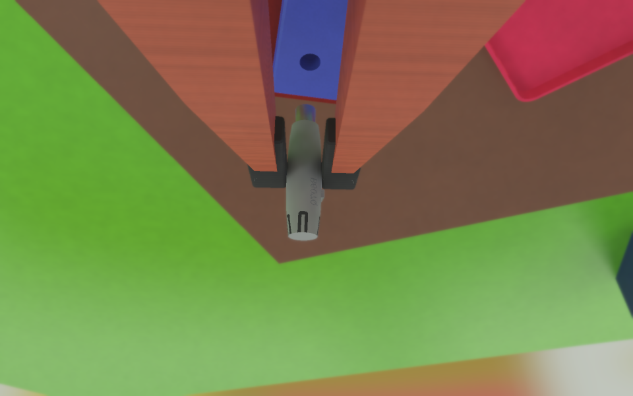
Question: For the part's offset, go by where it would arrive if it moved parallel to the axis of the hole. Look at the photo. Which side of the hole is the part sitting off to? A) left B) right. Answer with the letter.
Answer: A
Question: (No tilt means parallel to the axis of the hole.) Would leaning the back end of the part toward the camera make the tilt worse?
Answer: No
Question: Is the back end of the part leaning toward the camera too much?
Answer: No
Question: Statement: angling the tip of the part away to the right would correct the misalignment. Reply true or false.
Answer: false
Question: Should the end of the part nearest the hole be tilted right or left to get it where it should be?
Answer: left
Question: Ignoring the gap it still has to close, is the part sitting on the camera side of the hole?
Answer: Yes
